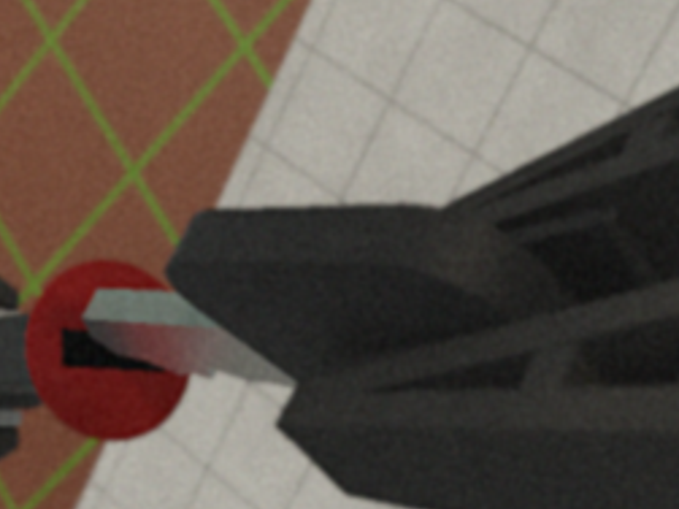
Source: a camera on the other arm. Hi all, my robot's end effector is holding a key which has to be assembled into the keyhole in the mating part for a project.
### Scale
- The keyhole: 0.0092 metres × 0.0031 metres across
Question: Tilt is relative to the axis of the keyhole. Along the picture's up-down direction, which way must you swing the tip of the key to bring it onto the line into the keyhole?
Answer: Downward
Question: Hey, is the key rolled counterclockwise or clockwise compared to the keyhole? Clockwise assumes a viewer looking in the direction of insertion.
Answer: clockwise
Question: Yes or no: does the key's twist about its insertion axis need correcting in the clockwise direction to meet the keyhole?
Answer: No
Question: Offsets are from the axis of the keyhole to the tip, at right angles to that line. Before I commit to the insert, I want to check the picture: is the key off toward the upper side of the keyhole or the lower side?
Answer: It's off toward the upper side in the picture.
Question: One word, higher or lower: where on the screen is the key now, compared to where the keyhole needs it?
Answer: higher
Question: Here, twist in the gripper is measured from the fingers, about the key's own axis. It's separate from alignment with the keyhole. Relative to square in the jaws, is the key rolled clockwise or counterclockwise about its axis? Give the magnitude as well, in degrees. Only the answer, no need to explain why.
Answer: counterclockwise, 13 degrees
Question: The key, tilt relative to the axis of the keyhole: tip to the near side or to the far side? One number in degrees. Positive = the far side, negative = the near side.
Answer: 1
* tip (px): (113,331)
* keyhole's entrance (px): (114,351)
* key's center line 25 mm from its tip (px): (324,349)
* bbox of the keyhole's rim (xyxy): [60, 327, 164, 372]
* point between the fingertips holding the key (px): (367,360)
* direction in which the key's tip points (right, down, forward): [-0.81, -0.10, 0.58]
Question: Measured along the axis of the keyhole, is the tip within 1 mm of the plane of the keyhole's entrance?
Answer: yes
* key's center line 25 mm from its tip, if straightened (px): (327,311)
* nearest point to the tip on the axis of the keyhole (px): (117,351)
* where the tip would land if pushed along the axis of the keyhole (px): (110,332)
